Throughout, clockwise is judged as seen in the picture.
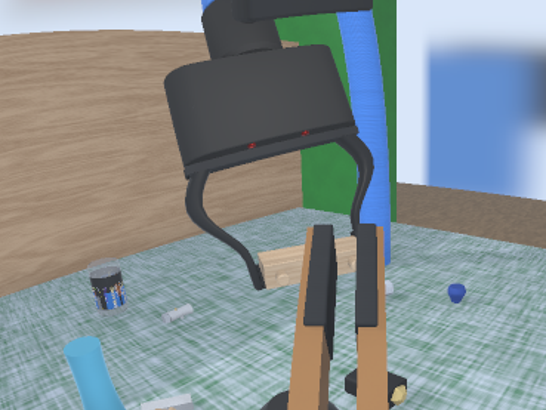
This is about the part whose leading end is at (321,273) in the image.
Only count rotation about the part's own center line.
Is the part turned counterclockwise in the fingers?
No
